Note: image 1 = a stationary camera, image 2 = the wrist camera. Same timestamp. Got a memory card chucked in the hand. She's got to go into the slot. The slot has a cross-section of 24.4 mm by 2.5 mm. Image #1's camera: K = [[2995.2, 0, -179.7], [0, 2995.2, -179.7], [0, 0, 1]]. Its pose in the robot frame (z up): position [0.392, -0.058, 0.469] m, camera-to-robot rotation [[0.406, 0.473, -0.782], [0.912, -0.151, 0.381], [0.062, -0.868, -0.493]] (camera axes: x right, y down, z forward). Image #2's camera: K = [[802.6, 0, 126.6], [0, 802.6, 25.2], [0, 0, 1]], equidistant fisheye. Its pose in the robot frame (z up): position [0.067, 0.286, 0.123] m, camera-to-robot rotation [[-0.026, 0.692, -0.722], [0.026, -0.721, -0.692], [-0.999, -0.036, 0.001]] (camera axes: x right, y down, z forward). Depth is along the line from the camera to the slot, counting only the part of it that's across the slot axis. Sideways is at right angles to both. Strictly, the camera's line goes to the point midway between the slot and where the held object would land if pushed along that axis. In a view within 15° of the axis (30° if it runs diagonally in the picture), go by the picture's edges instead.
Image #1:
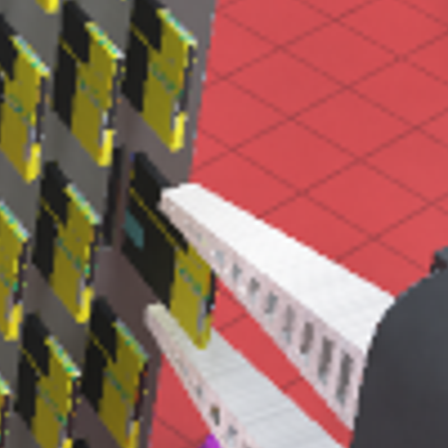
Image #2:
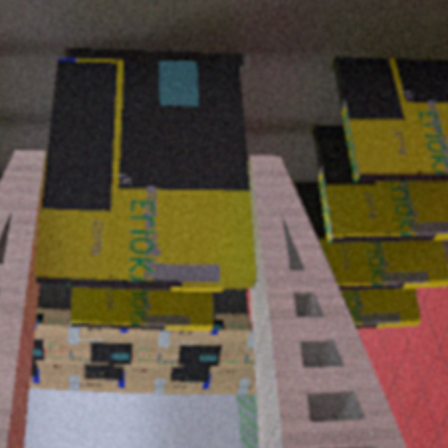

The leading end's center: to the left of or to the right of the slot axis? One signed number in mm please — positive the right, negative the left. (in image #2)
-1
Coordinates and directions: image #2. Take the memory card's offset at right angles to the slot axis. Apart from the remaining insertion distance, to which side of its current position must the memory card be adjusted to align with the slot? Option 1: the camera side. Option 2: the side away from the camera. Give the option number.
2
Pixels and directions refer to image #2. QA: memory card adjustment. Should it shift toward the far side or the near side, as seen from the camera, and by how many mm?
Far side, 2 mm
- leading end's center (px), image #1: [131, 201]
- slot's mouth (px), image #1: [113, 199]
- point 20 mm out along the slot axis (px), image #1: [162, 259]
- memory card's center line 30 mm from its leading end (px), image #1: [205, 293]
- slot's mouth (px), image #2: [157, 59]
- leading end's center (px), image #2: [148, 65]
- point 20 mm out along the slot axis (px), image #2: [156, 179]
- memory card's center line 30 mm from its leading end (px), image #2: [145, 267]
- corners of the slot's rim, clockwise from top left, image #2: [67, 49], [246, 55], [244, 68], [68, 62]
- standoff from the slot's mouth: 3 mm
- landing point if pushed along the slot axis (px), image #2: [148, 47]
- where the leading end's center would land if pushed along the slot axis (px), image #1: [123, 191]
